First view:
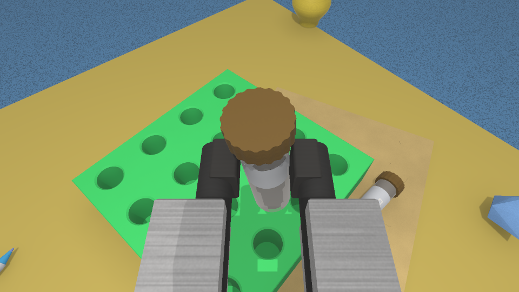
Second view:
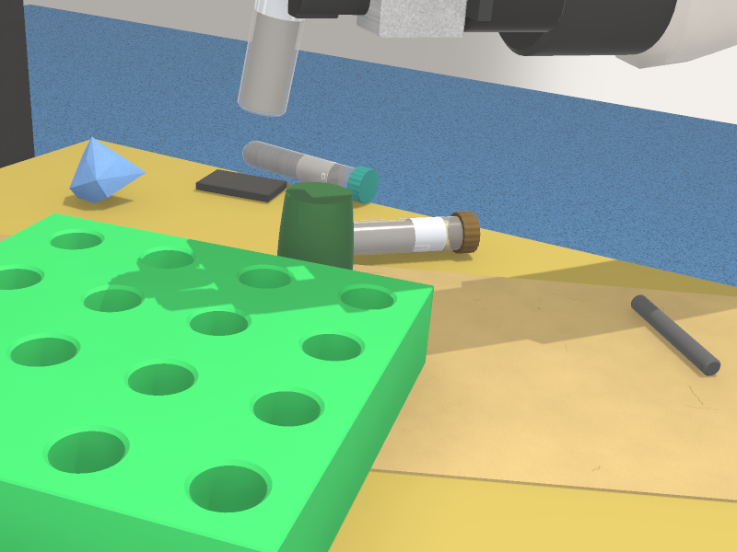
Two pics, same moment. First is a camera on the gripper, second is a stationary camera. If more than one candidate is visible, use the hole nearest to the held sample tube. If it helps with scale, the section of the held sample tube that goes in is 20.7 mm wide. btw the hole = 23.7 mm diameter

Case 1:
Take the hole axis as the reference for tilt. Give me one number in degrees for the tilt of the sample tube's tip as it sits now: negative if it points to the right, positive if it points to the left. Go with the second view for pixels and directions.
+9°
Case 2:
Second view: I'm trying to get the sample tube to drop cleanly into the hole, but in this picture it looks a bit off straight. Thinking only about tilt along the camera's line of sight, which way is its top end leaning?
Toward the camera
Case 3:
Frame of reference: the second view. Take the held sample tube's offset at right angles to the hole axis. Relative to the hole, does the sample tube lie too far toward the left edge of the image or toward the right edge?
It lies too far toward the left edge.
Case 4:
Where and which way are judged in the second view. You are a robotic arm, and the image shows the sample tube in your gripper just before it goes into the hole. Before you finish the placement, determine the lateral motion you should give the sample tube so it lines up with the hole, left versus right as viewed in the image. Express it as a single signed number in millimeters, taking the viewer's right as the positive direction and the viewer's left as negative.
+3.9 mm
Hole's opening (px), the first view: (267, 242)
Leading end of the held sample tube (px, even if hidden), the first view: (272, 195)
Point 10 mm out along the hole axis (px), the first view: (268, 238)
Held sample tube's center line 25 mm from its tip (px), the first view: (269, 179)
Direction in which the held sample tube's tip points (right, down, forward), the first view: [0.10, 0.46, 0.88]
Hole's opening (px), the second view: (265, 276)
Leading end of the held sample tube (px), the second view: (261, 108)
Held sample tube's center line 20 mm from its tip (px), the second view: (270, 62)
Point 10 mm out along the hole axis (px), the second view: (265, 256)
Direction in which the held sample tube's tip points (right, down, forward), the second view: [-0.23, 0.87, 0.43]
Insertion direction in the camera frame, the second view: [-0.08, 0.91, 0.41]
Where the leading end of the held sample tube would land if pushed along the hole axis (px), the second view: (256, 276)
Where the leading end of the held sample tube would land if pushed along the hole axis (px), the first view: (268, 237)
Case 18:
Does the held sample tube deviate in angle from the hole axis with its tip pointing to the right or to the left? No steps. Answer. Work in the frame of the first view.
Right
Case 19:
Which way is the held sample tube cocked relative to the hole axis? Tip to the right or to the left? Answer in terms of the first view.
Right
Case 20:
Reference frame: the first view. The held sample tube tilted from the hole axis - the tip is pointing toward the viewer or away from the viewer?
Away
